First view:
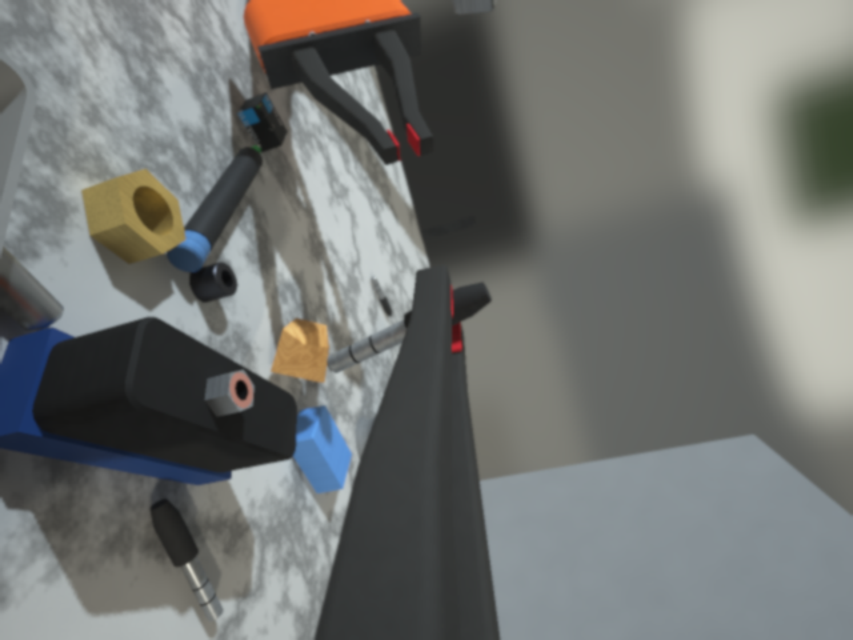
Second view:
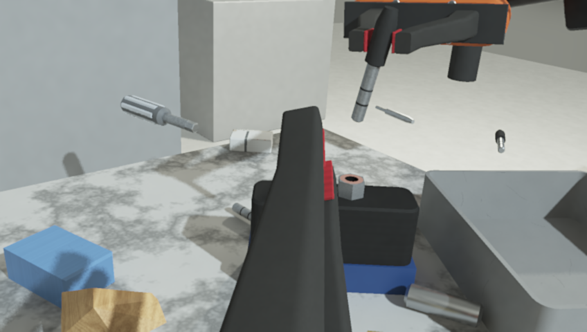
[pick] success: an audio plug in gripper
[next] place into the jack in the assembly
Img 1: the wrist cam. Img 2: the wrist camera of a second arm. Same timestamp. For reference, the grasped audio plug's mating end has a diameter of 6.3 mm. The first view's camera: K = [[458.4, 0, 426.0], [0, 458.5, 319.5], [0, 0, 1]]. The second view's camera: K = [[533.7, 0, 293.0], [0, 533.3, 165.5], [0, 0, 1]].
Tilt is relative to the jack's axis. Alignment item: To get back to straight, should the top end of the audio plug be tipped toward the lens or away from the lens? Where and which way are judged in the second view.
The top end should be tipped 6° away from the lens.

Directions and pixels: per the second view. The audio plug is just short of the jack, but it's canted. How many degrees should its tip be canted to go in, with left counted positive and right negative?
-10°

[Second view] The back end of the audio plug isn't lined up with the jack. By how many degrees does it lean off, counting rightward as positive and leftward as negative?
+10°

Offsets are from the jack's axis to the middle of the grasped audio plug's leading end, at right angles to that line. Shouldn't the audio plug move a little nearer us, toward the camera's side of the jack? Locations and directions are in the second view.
No

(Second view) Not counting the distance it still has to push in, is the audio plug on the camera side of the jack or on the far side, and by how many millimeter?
On the camera side, 1.9 mm.
